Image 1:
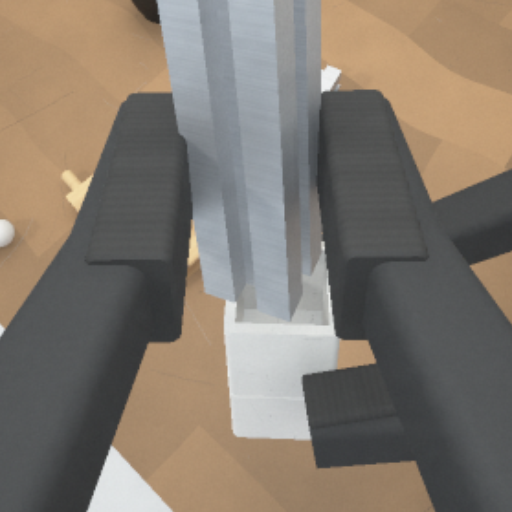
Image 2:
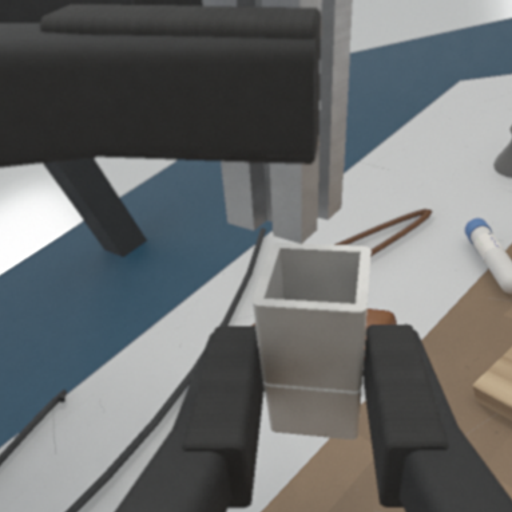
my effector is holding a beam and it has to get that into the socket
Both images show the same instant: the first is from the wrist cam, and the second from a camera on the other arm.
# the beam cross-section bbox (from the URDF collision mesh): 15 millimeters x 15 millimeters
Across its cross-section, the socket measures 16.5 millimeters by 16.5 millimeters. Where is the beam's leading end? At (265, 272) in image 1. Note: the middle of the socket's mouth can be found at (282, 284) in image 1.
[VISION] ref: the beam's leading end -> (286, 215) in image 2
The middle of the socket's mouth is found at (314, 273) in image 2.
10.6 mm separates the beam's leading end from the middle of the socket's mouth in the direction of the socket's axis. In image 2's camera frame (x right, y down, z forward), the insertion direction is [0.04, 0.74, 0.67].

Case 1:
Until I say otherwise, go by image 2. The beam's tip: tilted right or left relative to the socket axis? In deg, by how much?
left, 2 degrees
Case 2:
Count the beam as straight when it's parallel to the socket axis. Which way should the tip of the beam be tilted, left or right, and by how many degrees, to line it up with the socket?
Right, 2 degrees
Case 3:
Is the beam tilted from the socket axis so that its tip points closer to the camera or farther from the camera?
closer
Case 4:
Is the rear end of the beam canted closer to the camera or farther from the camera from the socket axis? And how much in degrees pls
farther, 2 degrees
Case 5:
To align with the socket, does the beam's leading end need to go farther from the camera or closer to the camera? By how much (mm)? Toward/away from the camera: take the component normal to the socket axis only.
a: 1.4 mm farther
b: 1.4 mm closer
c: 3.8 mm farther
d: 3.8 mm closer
d
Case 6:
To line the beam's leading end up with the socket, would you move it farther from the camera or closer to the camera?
closer
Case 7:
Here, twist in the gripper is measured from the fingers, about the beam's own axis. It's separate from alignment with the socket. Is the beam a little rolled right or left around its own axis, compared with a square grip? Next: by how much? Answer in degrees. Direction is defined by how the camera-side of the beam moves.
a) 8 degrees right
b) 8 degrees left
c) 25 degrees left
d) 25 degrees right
c
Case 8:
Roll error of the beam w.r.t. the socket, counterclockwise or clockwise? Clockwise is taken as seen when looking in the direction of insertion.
clockwise
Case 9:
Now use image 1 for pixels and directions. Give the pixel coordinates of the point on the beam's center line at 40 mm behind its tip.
(249, 77)
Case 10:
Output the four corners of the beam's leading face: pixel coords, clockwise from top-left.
(243, 228), (322, 252), (290, 322), (205, 292)
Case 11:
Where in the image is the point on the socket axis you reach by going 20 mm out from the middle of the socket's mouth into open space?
(283, 210)
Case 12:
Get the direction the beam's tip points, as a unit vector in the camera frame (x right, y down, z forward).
[0.06, 0.82, 0.57]
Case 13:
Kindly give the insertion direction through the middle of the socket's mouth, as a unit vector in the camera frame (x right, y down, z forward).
[0.02, 0.80, 0.60]
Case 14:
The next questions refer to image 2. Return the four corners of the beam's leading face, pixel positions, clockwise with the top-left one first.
(227, 222), (273, 190), (341, 208), (301, 244)
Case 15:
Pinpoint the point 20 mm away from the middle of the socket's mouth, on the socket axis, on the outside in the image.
(312, 173)
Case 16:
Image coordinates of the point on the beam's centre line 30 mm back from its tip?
(280, 21)
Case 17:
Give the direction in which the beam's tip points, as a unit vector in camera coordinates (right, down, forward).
[0.00, 0.77, 0.64]
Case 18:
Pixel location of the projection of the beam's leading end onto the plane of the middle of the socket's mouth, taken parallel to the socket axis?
(289, 263)
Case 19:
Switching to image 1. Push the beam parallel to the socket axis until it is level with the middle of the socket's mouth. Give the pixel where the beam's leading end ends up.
(265, 309)
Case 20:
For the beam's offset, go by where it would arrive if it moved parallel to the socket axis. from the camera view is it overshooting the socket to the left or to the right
to the left
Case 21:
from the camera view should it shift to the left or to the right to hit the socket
to the right
